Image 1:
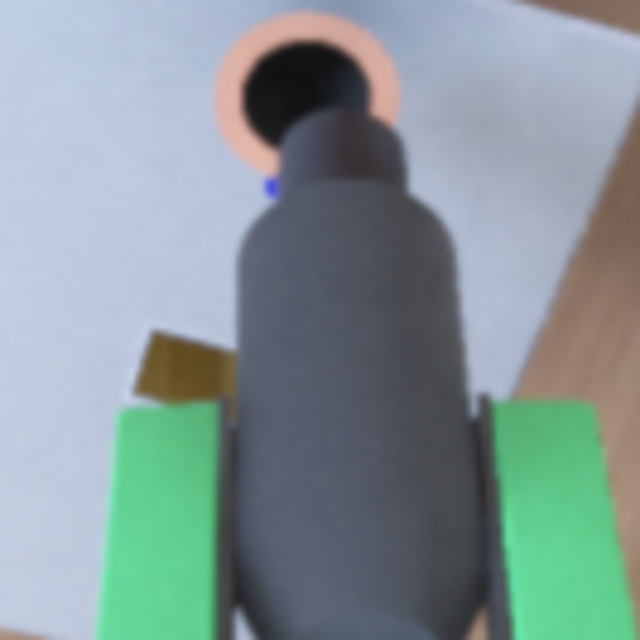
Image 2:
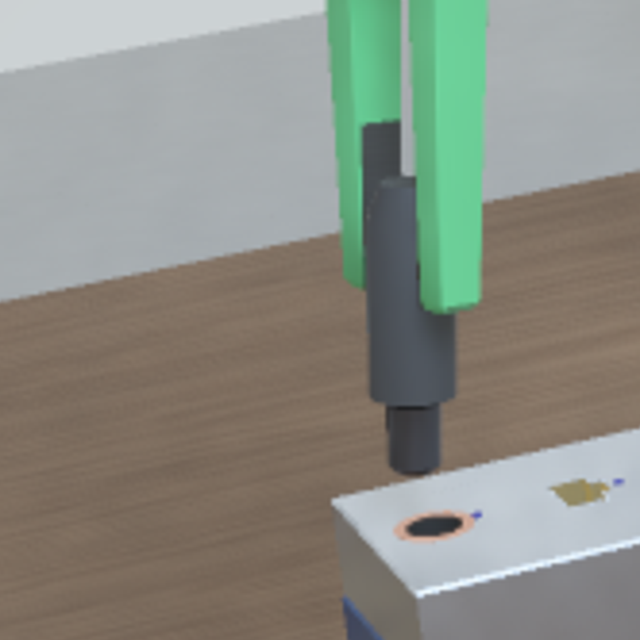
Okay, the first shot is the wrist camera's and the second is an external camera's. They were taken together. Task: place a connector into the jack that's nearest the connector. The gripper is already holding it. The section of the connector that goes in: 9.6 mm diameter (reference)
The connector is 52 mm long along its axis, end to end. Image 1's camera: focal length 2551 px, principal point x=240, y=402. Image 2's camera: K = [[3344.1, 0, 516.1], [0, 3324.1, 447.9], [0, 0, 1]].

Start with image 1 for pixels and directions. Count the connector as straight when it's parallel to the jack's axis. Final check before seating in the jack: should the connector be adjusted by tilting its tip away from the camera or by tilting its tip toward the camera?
It should be adjusted by tilting its tip 8° away from the camera.

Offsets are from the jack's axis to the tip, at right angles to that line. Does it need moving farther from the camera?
Yes.

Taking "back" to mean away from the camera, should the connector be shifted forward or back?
back

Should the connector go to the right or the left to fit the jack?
It should go to the left.
